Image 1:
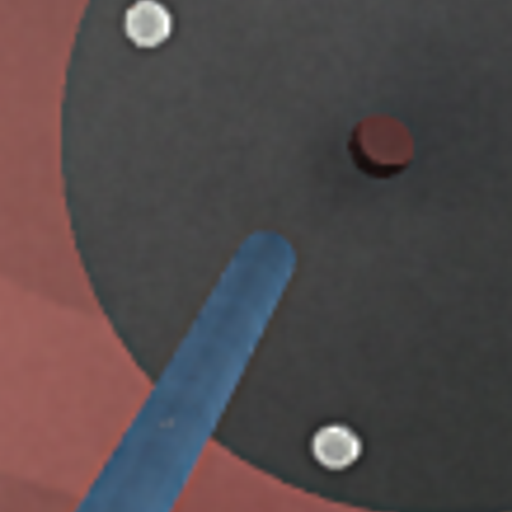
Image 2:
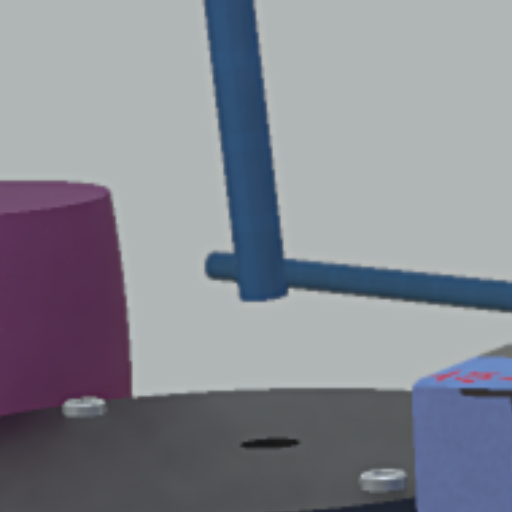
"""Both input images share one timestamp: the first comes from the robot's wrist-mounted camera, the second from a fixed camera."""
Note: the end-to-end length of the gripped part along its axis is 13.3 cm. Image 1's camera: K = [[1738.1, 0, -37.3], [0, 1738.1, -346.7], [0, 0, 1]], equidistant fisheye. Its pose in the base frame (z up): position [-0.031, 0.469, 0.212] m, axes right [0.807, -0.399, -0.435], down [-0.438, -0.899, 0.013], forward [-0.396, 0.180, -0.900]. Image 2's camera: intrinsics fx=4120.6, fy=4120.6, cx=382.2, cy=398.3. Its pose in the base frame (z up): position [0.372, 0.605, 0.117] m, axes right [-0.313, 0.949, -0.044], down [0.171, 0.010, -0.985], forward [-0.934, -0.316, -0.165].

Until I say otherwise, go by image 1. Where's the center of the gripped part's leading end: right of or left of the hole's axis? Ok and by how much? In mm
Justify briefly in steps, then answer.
Leading end at (265, 259), hole at (380, 146)
Gap along the axis ≈ 16.4 mm
Pushed straight in, it lands at (306, 210)
Its miss has a component of 70.9 px left
Scale that way ≈ 8.76 px/mm
Offset = 70.9 / 8.76 = 8.1 mm
Answer: Left, 8.1 mm

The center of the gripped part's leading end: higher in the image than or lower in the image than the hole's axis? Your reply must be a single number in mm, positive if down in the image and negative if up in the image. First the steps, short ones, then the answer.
Leading end at (265, 259), hole at (380, 146)
Gap along the axis ≈ 16.4 mm
Pushed straight in, it lands at (306, 210)
Its miss has a component of 70.8 px down in the image
Scale that way ≈ 8.49 px/mm
Offset = 70.8 / 8.49 = 8.3 mm
Answer: 8.3

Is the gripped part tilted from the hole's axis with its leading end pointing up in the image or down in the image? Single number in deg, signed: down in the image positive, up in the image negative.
1
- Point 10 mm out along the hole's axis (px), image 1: (360, 173)
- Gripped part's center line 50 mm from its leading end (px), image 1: (149, 466)
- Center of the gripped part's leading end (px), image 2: (263, 295)
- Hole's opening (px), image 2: (270, 443)
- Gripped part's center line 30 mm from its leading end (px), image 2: (235, 56)
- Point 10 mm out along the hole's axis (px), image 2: (266, 362)
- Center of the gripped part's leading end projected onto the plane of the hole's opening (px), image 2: (270, 427)

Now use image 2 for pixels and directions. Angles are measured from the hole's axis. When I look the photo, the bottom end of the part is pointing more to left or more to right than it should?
right

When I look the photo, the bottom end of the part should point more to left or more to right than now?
left
